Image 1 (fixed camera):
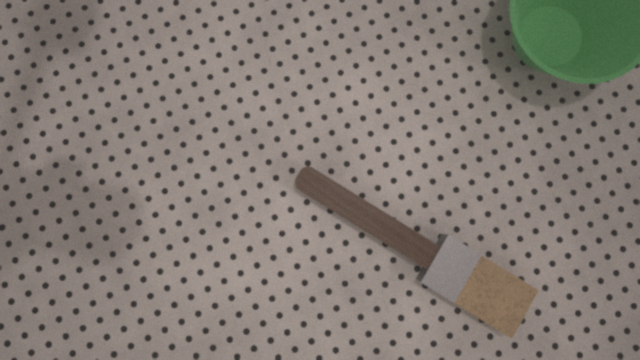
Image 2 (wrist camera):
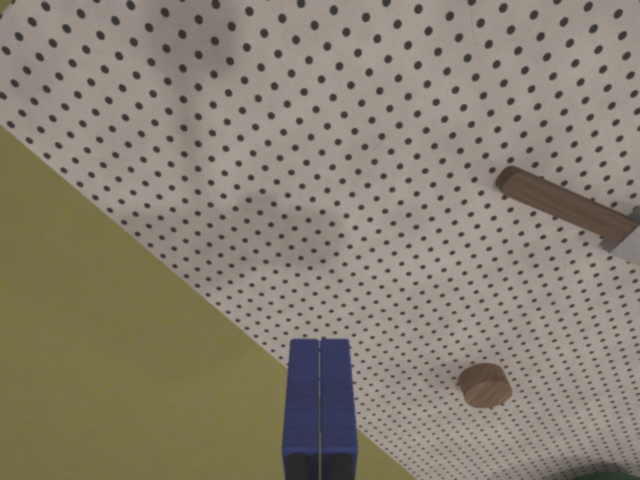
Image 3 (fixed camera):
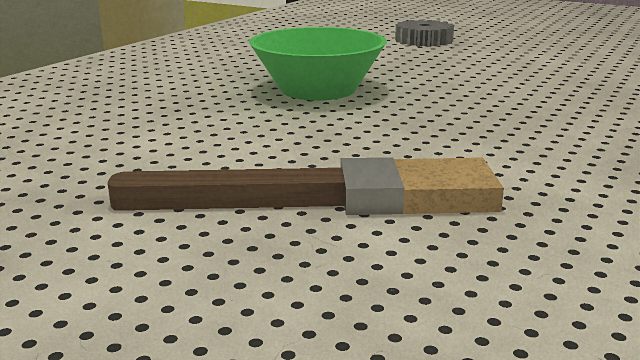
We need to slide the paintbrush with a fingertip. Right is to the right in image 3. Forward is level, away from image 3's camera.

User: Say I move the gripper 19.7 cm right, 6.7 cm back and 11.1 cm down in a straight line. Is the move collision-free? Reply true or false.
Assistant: true
